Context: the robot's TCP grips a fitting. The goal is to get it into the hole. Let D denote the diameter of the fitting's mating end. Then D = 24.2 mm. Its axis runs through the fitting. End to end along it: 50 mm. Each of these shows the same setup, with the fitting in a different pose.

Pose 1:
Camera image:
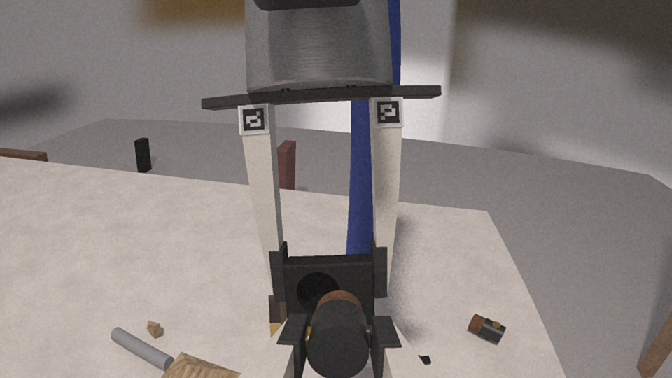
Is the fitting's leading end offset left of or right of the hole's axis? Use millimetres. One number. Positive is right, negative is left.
12.9

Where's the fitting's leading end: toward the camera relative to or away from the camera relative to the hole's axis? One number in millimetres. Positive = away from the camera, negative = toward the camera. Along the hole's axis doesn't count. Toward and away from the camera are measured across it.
2.3
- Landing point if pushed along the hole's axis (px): x=339, y=299
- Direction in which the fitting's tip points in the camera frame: [0.02, -0.02, 1.00]

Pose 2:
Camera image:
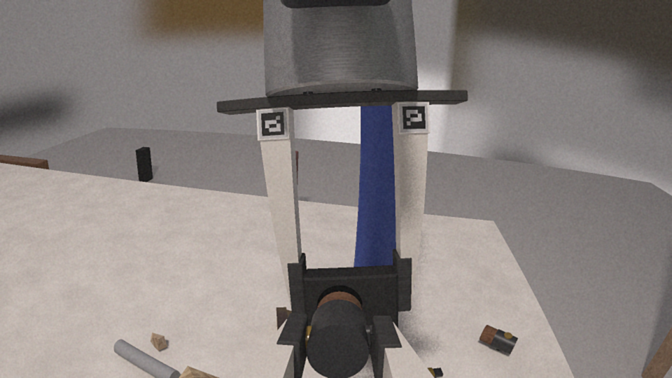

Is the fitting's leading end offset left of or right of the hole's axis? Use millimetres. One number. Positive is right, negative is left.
0.1

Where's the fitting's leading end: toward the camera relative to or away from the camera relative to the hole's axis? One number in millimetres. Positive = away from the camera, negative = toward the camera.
0.5
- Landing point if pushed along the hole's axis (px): x=339, y=307
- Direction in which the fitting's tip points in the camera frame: [0.03, 0.00, 1.00]

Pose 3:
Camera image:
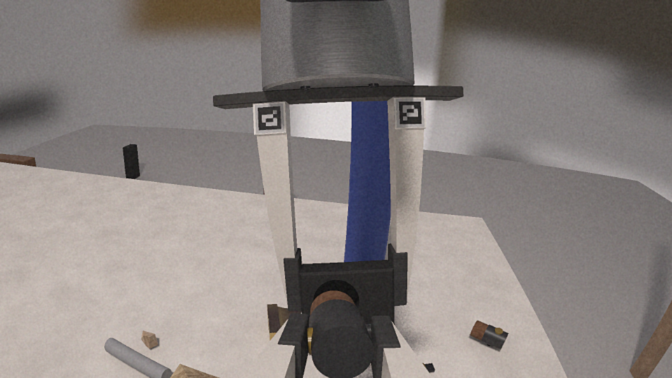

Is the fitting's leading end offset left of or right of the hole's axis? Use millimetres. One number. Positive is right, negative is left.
-1.9

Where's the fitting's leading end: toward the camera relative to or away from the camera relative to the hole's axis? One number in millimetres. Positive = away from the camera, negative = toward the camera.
2.5
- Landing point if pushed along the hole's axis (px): x=332, y=306
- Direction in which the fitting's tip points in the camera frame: [-0.09, -0.02, 1.00]

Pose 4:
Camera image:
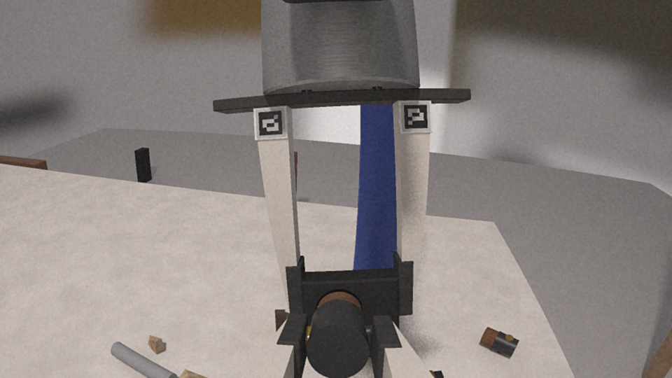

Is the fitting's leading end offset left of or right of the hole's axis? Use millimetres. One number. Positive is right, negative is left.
0.0

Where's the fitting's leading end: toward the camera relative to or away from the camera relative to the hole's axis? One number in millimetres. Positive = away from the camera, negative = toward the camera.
0.0
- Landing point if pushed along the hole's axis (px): x=339, y=311
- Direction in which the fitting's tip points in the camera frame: [0.02, 0.01, 1.00]

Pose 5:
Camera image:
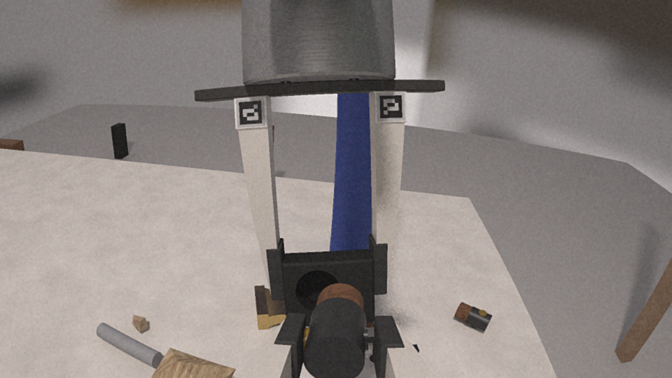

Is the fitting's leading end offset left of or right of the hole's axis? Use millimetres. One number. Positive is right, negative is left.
12.0

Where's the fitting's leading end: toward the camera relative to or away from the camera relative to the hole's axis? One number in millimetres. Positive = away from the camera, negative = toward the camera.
1.0
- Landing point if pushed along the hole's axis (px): x=339, y=291
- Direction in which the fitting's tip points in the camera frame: [0.07, -0.20, 0.98]

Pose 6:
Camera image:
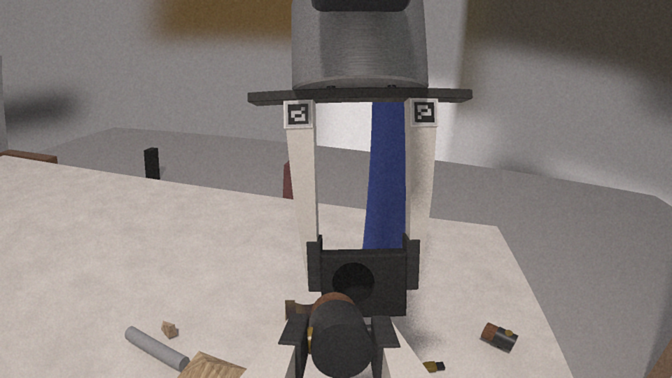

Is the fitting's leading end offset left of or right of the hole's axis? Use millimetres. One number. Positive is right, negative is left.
-10.5

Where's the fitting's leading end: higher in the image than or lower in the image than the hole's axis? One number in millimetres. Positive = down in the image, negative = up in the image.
10.1
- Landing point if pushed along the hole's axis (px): x=335, y=299
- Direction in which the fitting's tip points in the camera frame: [-0.07, 0.02, 1.00]

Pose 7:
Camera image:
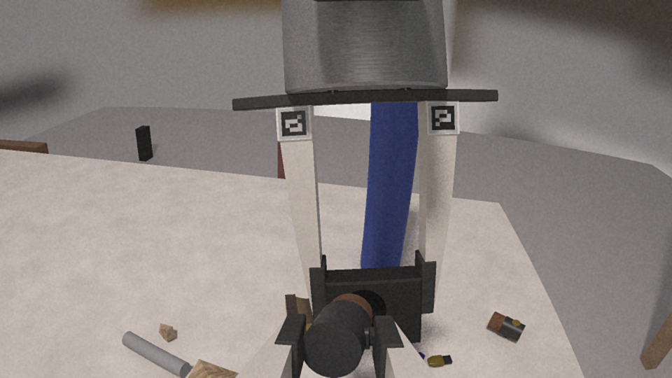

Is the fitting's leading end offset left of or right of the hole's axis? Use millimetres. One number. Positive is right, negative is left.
-6.9

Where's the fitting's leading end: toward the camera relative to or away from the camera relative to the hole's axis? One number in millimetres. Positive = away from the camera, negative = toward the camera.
-0.6
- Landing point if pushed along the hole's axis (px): x=350, y=311
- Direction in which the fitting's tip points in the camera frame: [0.19, 0.04, 0.98]
